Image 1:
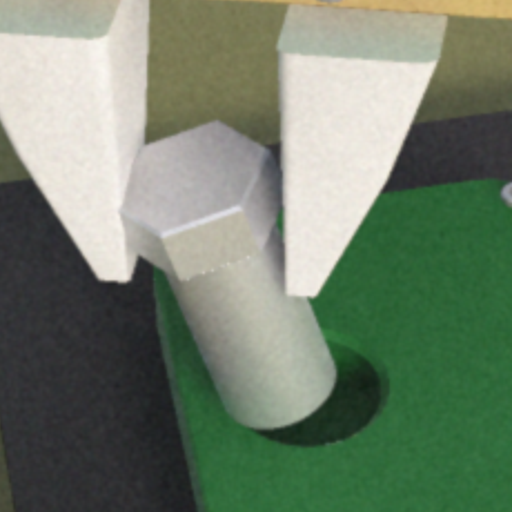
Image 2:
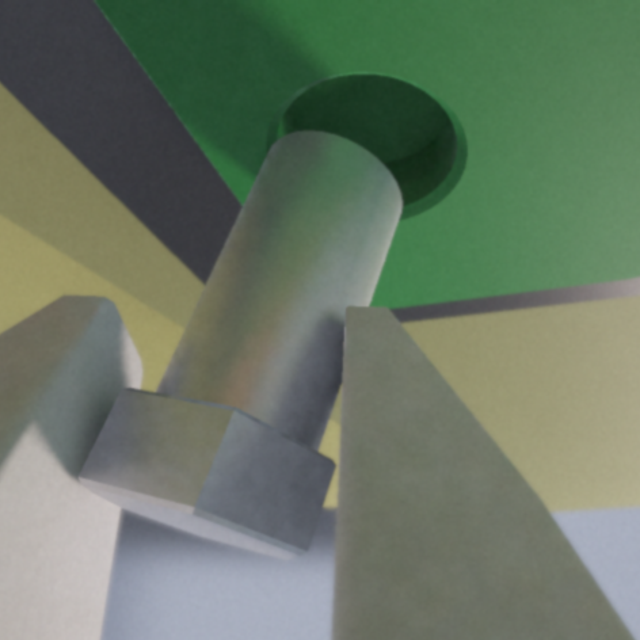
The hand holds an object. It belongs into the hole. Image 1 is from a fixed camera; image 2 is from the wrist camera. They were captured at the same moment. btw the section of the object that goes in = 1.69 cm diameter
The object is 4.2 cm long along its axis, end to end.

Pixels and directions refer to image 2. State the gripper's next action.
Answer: Swing the object's back end 16° right, pivoting on its tip. Shift the object 3.8 mm right and 2.5 mm closer to the camera. Then guide it straight in.
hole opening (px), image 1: (308, 386)
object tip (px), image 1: (279, 385)
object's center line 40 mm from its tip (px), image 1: (193, 185)
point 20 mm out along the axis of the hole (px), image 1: (306, 289)
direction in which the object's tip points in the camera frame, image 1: [0.30, 0.72, 0.62]
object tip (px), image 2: (334, 189)
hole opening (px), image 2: (367, 160)
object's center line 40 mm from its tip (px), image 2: (204, 508)
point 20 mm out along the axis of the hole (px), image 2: (364, 309)
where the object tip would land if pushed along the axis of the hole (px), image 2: (334, 173)
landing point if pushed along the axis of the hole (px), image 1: (279, 396)
